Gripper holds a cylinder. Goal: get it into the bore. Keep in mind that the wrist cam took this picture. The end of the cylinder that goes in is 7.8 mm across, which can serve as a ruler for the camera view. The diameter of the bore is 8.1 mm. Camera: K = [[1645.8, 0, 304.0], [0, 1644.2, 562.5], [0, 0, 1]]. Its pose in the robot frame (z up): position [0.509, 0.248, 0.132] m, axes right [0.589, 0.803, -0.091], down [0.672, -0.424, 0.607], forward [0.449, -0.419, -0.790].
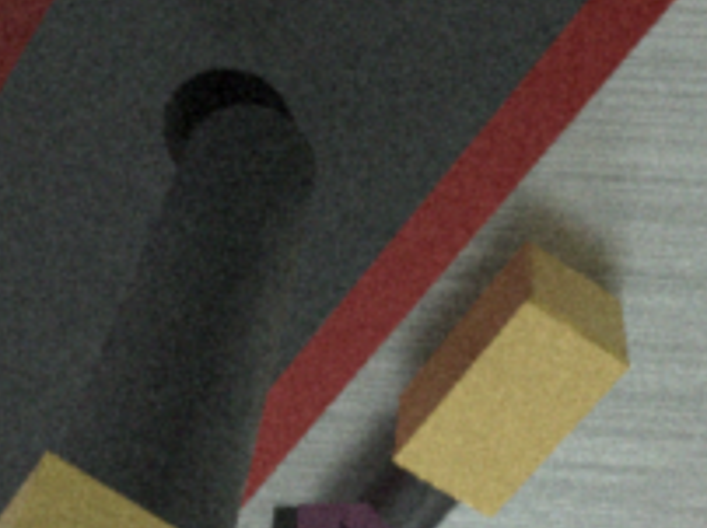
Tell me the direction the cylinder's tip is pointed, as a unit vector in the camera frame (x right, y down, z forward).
[0.10, -0.58, 0.81]

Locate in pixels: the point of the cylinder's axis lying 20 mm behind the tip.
(199, 329)

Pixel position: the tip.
(250, 170)

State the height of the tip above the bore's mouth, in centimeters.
0.50

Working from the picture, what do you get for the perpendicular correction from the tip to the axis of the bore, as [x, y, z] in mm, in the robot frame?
[-1.2, -1.5, 0.0]

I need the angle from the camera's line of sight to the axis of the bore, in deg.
24

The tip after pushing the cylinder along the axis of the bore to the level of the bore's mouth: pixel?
(259, 135)

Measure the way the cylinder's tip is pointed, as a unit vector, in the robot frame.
[0.03, -0.02, -1.00]

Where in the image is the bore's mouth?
(228, 132)

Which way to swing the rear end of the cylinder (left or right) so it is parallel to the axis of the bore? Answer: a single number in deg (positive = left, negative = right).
-1

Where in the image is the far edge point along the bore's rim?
(211, 191)

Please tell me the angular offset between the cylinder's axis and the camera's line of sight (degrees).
23

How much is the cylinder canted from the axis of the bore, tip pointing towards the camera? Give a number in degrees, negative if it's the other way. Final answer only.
-2

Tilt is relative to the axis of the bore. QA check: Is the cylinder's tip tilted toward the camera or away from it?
The tip is tilted 2° away from the camera.

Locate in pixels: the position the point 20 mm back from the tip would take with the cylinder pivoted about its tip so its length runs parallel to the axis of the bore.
(201, 342)

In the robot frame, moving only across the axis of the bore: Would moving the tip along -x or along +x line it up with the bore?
-x
